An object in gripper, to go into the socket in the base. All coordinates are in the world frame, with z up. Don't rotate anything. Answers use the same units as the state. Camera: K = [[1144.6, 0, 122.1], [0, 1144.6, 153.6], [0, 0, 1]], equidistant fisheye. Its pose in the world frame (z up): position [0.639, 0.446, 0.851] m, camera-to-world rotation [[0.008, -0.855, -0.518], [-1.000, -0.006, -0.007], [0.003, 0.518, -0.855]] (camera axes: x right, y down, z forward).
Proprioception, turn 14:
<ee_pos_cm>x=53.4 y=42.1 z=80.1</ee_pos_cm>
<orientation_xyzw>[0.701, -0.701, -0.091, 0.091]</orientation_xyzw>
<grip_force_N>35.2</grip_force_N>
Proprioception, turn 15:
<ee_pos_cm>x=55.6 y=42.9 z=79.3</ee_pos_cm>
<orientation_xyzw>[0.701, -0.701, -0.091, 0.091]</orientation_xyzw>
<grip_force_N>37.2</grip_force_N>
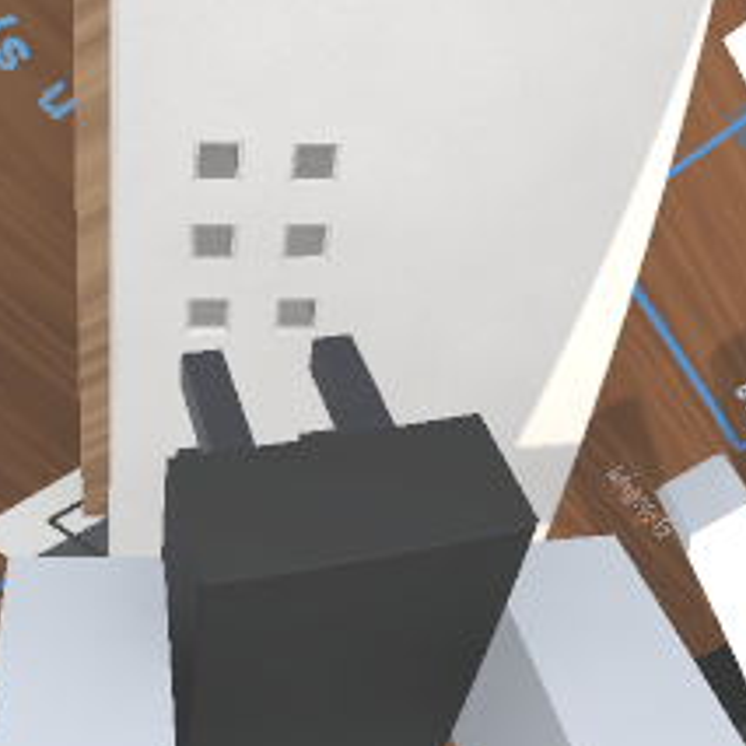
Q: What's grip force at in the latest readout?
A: 37.2 N

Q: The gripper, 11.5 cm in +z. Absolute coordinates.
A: x=55.6 y=42.9 z=90.8

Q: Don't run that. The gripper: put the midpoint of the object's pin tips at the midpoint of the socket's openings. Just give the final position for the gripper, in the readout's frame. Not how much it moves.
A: x=55.1 y=42.4 z=75.1

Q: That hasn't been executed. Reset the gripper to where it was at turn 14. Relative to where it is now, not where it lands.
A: x=-2.2 y=-0.8 z=0.8
